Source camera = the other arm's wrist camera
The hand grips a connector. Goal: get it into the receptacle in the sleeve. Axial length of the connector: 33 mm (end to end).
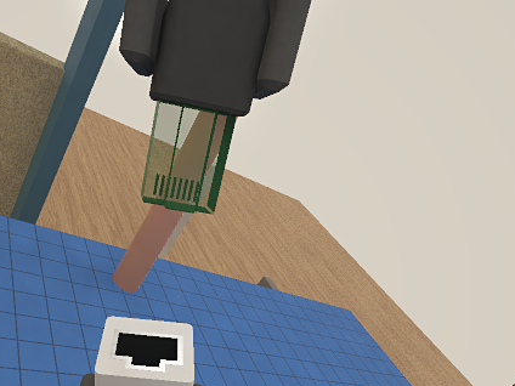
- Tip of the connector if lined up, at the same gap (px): (160, 209)
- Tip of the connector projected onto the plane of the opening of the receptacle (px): (160, 339)

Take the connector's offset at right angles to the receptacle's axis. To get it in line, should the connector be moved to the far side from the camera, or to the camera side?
To the camera side, 2.5 mm.
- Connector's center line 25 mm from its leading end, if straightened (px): (196, 28)
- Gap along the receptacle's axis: 28.6 mm
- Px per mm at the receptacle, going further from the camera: 3.3

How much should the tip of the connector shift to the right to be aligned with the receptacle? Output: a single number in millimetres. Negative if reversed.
-2.3
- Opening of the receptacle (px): (147, 346)

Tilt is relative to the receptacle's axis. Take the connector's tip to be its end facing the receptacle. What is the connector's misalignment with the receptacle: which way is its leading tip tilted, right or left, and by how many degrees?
Left, 5 degrees

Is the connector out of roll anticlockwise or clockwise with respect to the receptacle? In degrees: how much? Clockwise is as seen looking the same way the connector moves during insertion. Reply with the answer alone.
Anticlockwise, 5°
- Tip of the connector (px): (176, 204)

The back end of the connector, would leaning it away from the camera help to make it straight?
No

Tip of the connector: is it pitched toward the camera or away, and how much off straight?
Toward, 13°
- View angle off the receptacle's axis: 50°
